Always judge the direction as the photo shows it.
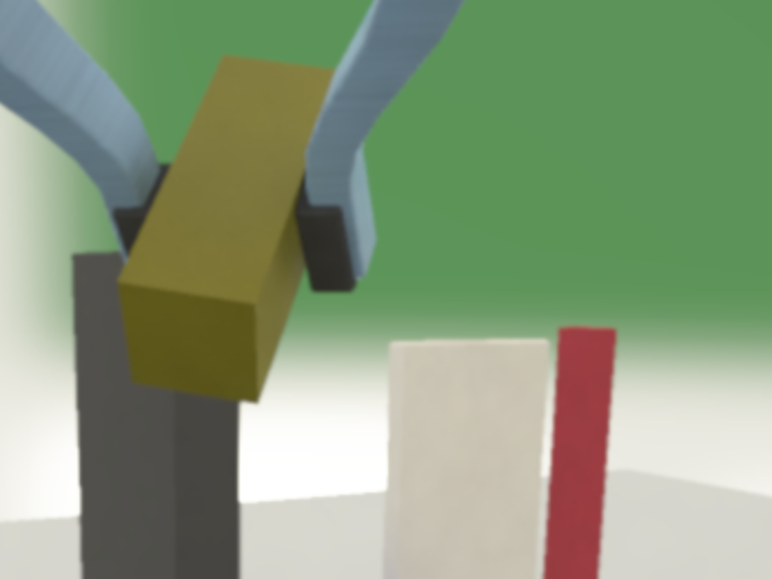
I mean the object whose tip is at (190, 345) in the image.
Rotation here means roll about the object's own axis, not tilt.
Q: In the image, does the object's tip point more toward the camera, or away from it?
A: toward
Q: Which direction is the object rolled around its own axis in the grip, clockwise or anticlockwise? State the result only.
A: clockwise
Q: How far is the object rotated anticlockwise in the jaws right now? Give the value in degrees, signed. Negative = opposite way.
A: -11
